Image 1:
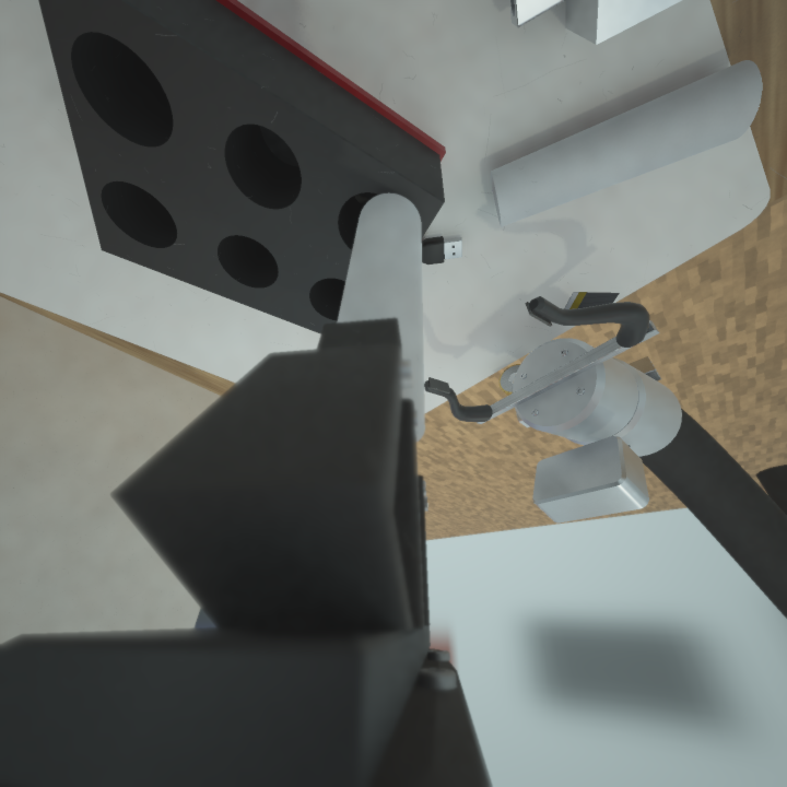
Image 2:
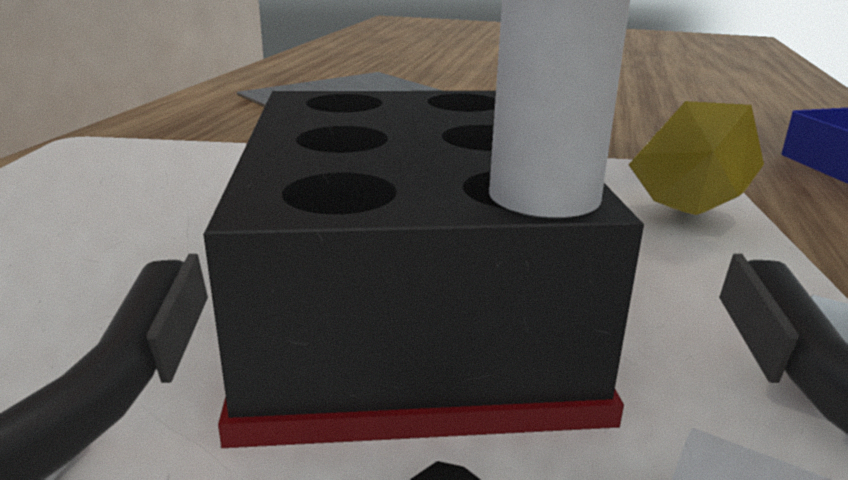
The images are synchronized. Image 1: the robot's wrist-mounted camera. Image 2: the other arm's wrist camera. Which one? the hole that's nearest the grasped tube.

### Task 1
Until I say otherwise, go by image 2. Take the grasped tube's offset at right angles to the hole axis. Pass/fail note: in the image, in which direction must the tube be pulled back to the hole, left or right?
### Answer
Left
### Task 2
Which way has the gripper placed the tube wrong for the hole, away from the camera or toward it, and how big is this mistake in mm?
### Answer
Toward the camera, 5.9 mm.
